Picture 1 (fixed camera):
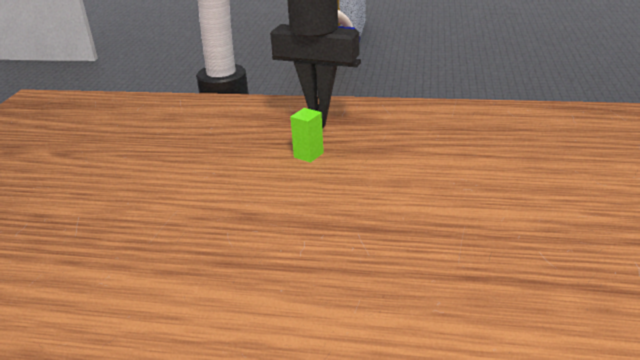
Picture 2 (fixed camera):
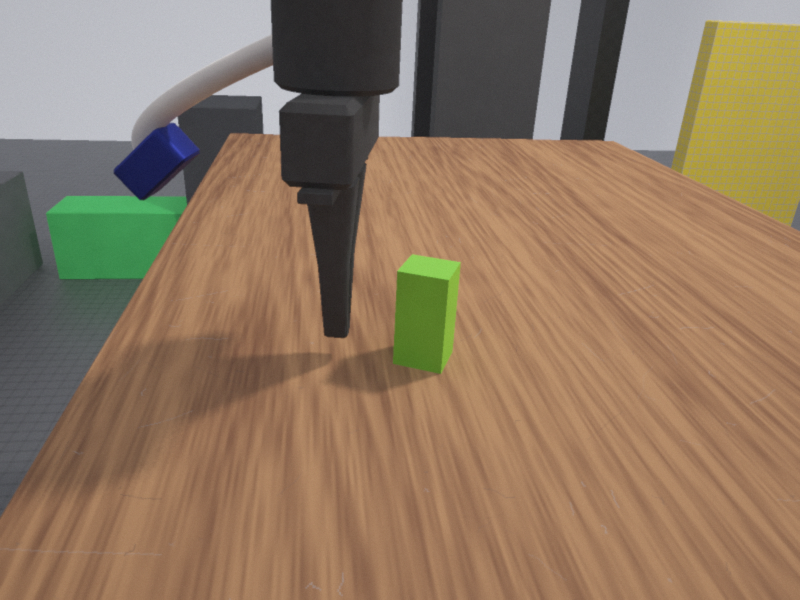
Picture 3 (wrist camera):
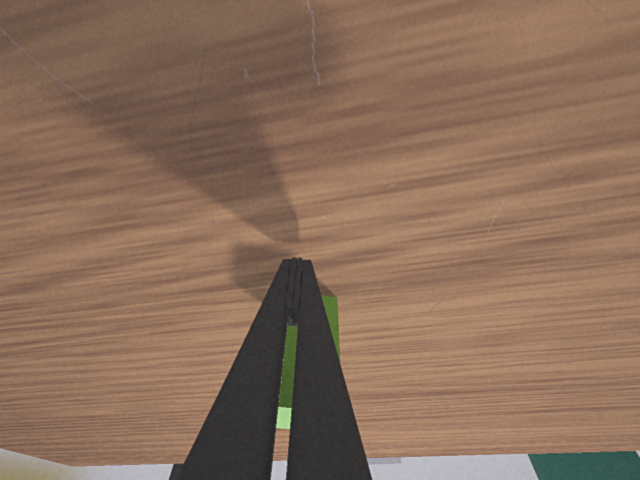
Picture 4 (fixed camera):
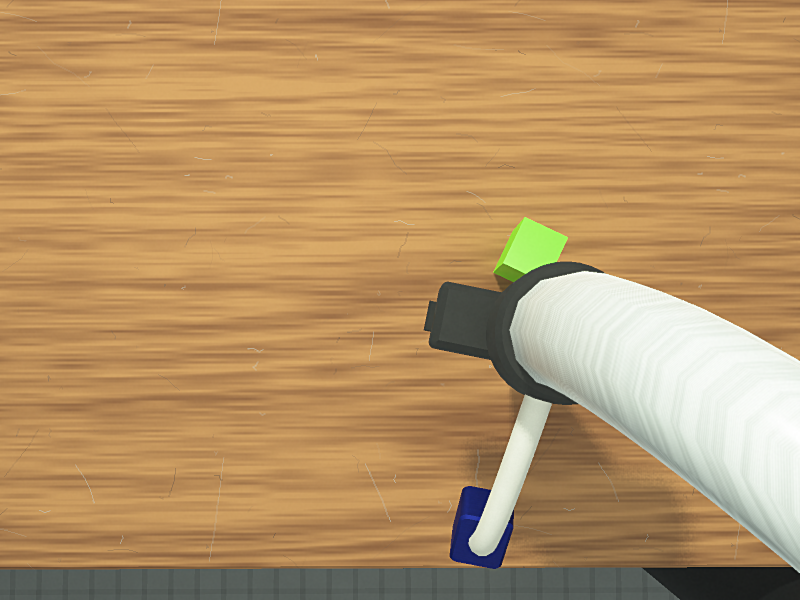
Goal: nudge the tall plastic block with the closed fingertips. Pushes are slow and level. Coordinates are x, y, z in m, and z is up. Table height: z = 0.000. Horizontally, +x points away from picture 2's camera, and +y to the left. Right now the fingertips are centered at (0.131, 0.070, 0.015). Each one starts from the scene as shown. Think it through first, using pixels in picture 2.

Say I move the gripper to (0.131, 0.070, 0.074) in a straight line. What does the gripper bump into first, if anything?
Path of the gripper's tip: (337, 333) to (337, 245)
Height above the table: 0.015 m to 0.074 m
Nothing is in the way.
Answer: Nothing

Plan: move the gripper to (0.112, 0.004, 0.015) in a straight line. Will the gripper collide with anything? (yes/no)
Path of the gripper's tip: (337, 333) to (443, 352)
Height above the table: 0.015 m to 0.015 m
After 0.030 m, a finger hits the tall plastic block at (400, 267).
Answer: yes

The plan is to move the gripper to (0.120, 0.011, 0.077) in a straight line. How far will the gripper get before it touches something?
Path of the gripper's tip: (337, 333) to (438, 252)
Height above the table: 0.015 m to 0.077 m
After 0.042 m, a finger hits the tall plastic block at (397, 271).
Answer: About 0.042 m

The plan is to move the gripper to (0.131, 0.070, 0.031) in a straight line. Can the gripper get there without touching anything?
Path of the gripper's tip: (337, 333) to (337, 311)
Height above the table: 0.015 m to 0.031 m
Nothing is in the way.
Answer: Yes
